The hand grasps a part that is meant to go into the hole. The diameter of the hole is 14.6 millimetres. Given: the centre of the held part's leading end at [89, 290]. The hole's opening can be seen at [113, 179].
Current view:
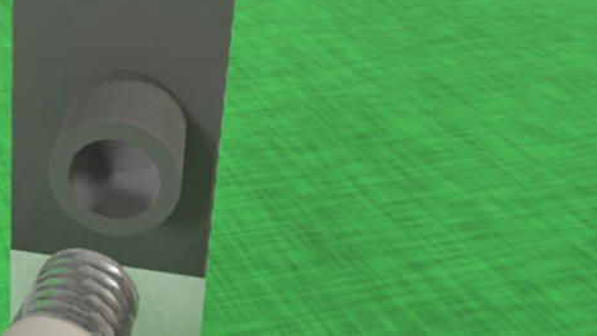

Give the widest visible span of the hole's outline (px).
93 px

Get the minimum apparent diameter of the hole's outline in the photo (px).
78 px

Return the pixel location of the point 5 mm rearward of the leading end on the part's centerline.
[78, 316]

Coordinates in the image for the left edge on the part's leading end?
[41, 273]

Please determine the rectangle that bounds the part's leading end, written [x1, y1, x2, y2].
[41, 247, 139, 333]

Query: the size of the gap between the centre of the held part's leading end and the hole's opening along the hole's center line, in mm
26.6 mm

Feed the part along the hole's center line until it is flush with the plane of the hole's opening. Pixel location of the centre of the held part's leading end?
[113, 180]

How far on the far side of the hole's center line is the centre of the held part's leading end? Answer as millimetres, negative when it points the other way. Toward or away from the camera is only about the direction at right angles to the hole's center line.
0.1

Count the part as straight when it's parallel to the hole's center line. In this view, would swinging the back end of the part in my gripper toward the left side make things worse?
Yes

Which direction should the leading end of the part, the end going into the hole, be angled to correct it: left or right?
left
